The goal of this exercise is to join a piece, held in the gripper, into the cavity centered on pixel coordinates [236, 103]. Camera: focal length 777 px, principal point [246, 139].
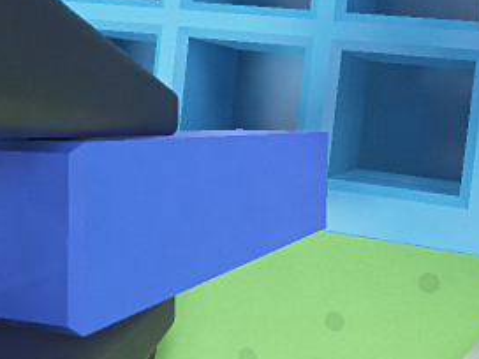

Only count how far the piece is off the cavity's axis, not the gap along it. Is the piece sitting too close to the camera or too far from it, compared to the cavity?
Too close

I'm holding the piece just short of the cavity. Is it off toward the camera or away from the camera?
It's off toward the camera.

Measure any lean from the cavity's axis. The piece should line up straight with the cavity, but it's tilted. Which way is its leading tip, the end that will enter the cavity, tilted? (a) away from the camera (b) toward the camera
b

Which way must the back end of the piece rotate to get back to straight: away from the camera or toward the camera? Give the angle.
Toward the camera, 3°

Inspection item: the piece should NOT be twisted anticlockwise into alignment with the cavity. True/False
True

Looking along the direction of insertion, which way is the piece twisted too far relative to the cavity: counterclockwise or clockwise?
counterclockwise

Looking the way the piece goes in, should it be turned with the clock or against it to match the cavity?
With it

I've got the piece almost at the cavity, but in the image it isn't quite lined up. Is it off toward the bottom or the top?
bottom

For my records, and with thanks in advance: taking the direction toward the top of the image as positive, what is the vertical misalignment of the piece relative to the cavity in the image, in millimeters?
-14 mm
